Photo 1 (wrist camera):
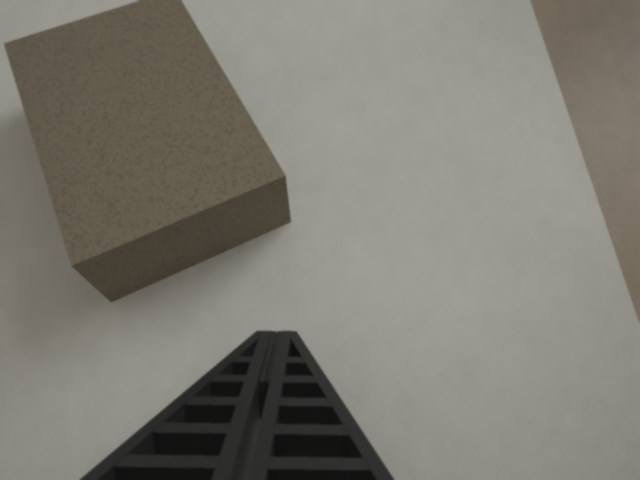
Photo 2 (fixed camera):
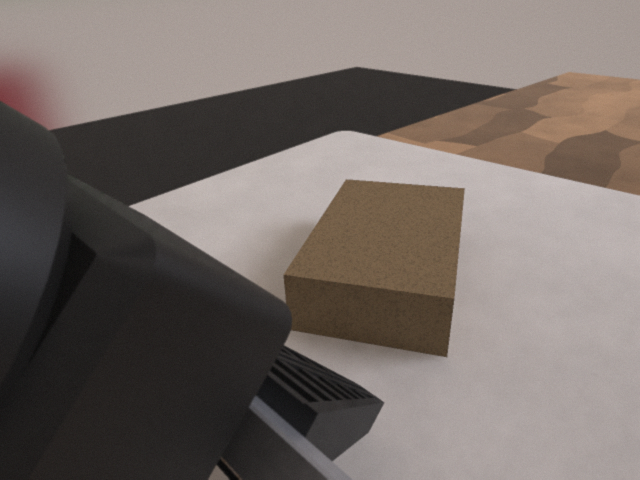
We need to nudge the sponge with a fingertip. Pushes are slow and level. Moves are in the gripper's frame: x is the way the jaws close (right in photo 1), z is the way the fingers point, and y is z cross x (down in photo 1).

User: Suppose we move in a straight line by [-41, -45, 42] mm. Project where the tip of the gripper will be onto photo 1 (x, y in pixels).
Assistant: [174, 182]

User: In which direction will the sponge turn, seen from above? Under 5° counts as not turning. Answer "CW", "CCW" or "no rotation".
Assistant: no rotation

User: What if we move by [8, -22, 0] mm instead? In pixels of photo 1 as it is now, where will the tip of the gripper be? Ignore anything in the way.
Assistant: [301, 279]

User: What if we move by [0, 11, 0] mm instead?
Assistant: [277, 377]
